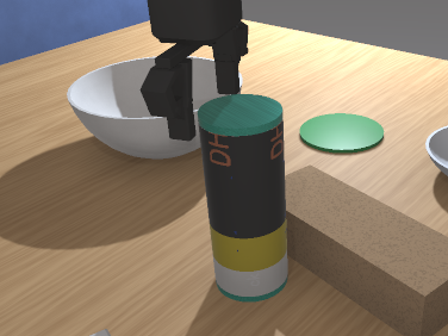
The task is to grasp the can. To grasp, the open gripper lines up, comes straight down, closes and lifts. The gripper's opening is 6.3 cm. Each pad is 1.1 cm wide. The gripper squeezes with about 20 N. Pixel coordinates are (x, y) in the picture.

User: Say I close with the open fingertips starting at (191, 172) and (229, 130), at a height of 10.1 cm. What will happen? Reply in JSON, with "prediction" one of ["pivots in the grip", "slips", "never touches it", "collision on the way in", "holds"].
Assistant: {"prediction": "slips"}
